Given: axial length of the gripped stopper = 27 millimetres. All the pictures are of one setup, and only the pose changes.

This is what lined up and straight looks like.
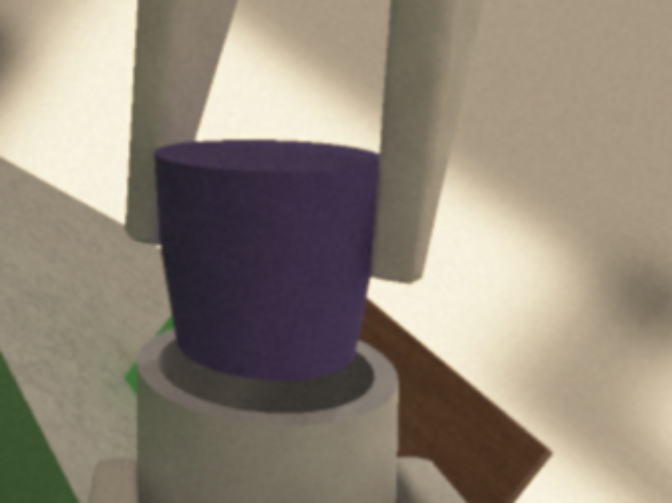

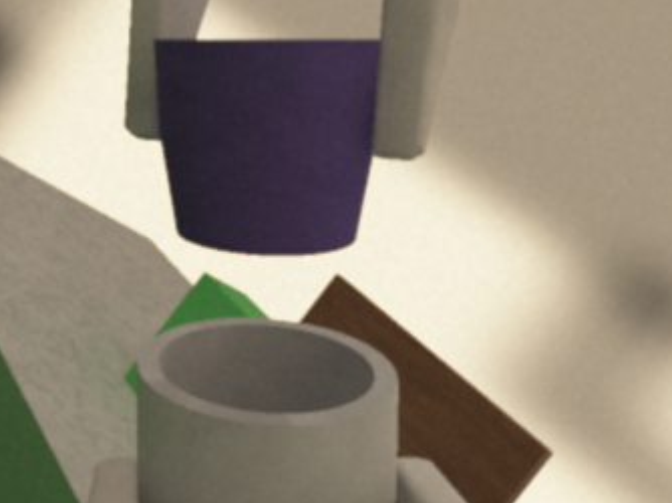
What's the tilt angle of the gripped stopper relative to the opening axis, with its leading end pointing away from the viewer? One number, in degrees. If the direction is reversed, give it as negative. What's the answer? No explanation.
0
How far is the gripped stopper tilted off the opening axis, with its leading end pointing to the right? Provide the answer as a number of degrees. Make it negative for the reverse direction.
0
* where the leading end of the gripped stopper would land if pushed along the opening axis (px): [263, 362]
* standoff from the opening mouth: 0.019 m

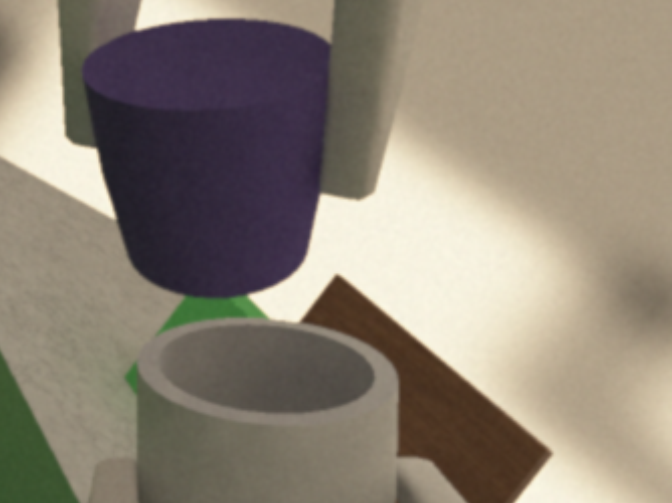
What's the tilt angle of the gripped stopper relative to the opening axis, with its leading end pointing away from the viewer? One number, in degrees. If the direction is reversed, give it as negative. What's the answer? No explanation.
20
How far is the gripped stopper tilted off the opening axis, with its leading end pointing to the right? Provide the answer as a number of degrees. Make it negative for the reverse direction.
2
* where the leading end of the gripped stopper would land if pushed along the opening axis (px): [215, 369]
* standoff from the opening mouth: 0.018 m

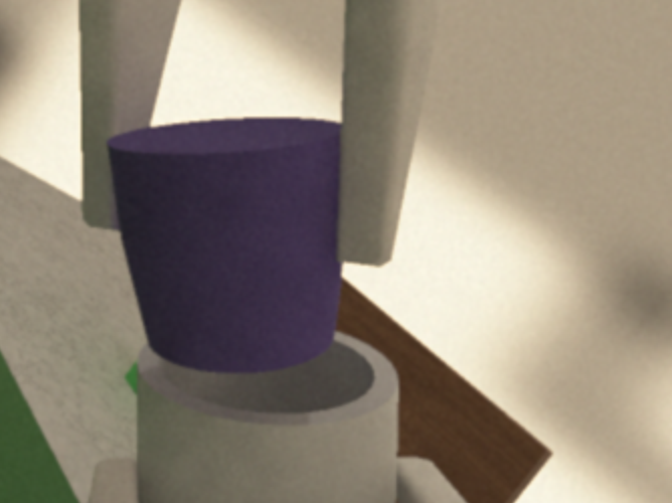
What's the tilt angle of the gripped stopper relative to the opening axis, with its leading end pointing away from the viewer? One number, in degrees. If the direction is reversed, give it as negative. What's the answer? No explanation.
2
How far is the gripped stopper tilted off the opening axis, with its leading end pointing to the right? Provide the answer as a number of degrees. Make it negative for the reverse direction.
4
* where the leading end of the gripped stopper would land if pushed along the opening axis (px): [238, 380]
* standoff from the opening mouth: 0.007 m

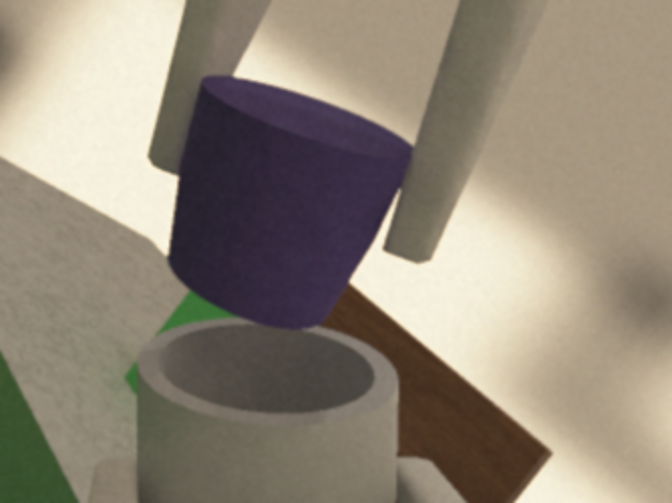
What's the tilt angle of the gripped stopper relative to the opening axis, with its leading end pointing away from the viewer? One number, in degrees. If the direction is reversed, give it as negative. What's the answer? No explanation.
7
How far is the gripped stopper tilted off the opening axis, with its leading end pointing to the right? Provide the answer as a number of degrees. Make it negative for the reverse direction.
-18
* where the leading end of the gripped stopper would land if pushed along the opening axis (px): [245, 345]
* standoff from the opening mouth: 0.010 m

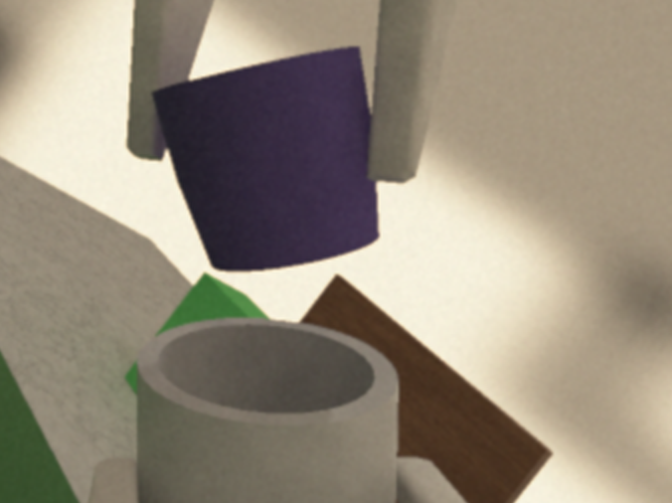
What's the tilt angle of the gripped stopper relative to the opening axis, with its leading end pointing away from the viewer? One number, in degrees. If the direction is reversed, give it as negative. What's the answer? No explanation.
-5
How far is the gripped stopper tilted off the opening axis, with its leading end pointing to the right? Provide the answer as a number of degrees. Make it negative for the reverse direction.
13
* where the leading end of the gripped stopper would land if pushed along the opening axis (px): [292, 348]
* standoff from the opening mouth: 0.015 m

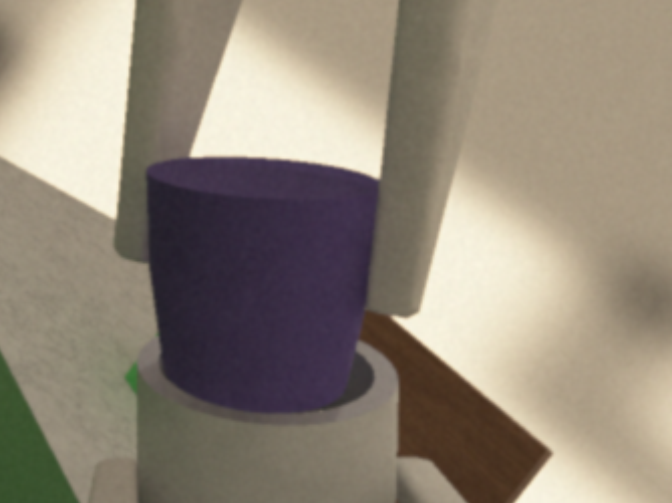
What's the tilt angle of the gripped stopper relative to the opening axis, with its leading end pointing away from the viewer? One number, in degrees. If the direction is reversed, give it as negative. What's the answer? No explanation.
0
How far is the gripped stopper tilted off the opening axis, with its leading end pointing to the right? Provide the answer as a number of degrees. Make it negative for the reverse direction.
-2
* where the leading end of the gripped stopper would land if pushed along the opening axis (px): [253, 373]
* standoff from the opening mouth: 0.001 m

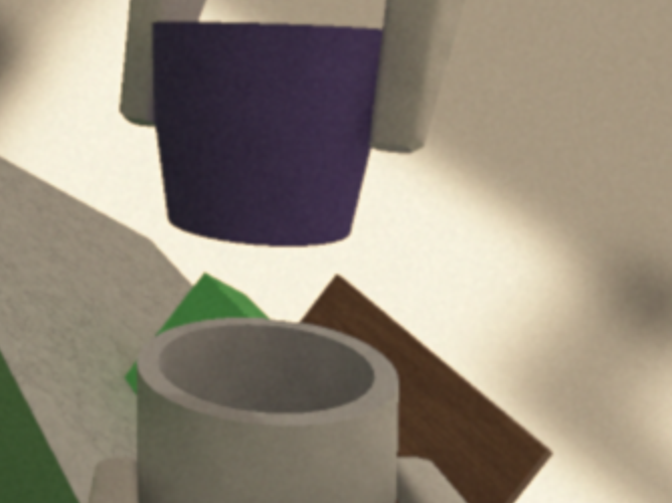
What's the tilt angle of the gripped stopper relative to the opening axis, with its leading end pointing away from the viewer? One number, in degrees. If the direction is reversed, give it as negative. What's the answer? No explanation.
-1
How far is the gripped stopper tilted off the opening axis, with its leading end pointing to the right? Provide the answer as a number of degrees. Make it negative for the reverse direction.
-2
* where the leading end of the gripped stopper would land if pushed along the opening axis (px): [255, 369]
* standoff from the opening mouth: 0.020 m
